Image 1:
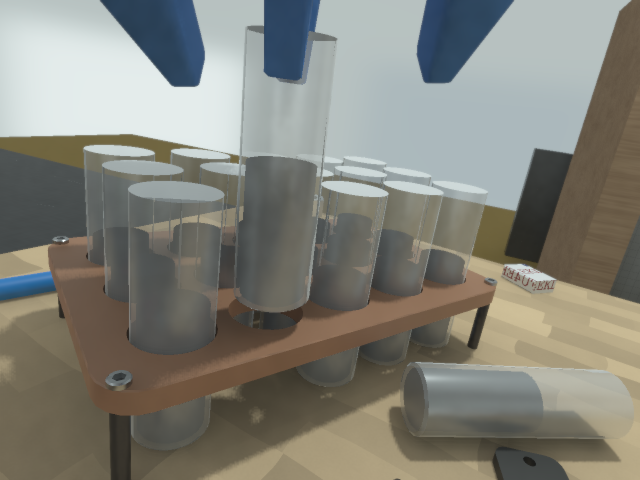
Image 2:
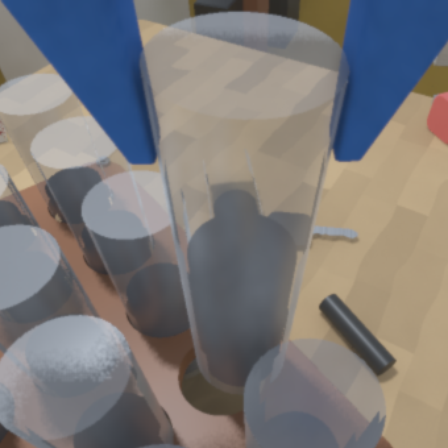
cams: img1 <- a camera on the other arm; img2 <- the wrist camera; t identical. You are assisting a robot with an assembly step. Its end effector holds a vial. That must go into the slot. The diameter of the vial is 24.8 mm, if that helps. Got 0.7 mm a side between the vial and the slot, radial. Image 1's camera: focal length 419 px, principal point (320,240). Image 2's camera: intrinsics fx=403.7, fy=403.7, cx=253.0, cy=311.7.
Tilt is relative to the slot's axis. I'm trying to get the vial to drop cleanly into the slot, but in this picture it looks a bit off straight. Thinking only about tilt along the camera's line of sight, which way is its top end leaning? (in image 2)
Toward the camera
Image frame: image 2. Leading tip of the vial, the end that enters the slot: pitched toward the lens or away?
Away
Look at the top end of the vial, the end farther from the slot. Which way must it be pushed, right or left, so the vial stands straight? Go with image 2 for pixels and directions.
Left
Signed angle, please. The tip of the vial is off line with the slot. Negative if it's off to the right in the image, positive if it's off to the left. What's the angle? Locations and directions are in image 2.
1.7°
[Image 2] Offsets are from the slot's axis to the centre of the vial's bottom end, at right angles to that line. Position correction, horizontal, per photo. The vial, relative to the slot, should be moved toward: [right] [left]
Left
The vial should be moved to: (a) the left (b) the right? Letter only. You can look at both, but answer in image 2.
a
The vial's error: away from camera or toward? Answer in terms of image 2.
Away from the camera.
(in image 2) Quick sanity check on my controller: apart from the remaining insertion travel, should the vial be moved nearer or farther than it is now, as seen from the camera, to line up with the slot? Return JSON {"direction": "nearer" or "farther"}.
{"direction": "nearer"}
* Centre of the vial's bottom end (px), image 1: (271,295)
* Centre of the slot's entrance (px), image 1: (266,310)
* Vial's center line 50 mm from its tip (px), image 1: (283,142)
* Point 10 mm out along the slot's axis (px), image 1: (269,284)
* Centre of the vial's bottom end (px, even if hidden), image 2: (240,354)
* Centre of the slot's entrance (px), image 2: (221,373)
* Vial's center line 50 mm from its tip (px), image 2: (242,229)
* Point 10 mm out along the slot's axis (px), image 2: (219,357)
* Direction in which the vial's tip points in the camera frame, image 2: [-0.03, 0.54, 0.84]
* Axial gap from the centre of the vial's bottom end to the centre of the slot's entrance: 8.9 mm
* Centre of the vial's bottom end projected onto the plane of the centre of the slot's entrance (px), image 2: (241,367)
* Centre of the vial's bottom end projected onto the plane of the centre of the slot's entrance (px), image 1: (269,318)
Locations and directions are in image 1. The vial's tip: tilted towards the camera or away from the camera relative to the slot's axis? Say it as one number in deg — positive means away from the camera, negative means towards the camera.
1.8
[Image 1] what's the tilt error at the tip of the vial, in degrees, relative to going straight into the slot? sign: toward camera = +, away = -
-1.8°
